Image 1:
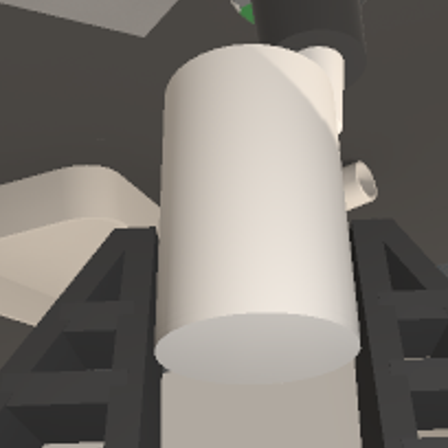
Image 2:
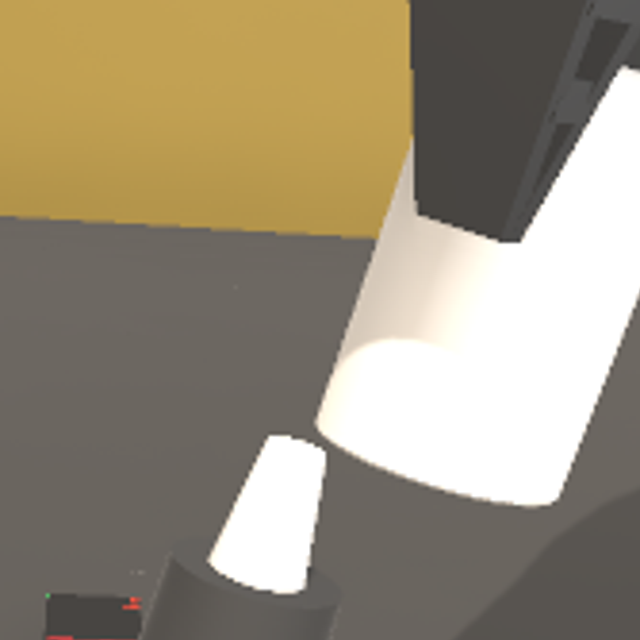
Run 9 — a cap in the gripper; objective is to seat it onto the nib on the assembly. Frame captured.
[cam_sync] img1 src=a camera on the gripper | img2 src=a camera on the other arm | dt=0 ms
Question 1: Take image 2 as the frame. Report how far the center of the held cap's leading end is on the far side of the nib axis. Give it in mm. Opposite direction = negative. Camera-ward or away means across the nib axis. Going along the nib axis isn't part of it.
5.6

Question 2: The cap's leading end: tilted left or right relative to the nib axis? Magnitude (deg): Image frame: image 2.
Left, 1 degree
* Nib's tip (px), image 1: [323, 129]
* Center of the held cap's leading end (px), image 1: [249, 99]
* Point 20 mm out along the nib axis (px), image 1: [346, 285]
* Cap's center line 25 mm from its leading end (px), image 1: [256, 314]
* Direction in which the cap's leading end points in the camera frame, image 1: [-0.03, -0.84, 0.54]
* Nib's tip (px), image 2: [296, 447]
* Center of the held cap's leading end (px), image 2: [435, 461]
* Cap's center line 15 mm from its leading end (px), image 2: [509, 259]
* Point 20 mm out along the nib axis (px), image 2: [387, 168]
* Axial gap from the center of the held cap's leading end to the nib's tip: 0.5 mm
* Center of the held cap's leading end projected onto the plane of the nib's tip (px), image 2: [432, 467]
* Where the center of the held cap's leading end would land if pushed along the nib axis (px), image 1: [249, 95]

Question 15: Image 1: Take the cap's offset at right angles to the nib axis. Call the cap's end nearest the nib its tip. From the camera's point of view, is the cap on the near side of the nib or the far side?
The near side.

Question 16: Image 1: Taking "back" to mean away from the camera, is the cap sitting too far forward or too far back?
too far forward
